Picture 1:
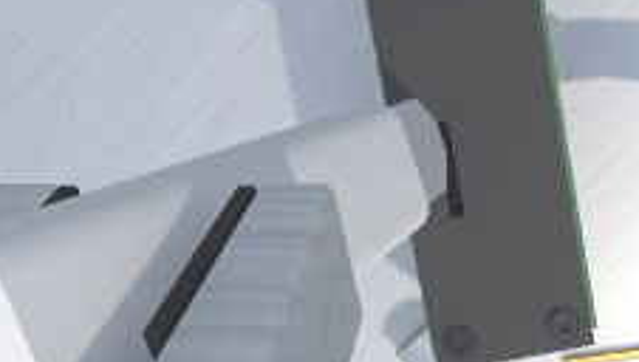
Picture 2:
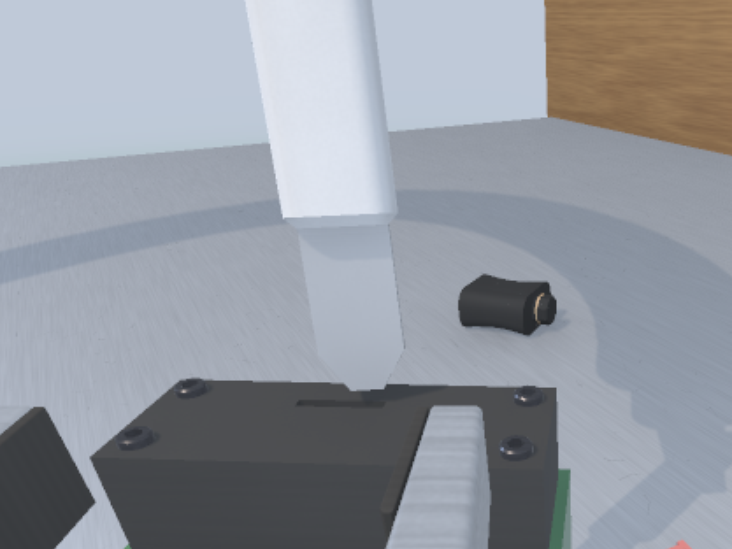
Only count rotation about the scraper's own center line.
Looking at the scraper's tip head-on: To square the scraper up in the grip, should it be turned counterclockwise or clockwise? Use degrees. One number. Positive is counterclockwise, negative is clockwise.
+16

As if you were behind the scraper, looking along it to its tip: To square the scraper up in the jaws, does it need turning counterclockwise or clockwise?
clockwise

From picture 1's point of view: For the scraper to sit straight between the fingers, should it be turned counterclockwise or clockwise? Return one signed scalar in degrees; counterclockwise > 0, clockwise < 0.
-16

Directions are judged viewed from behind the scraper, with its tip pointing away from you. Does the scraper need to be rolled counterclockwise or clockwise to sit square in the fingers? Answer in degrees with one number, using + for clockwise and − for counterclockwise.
+16
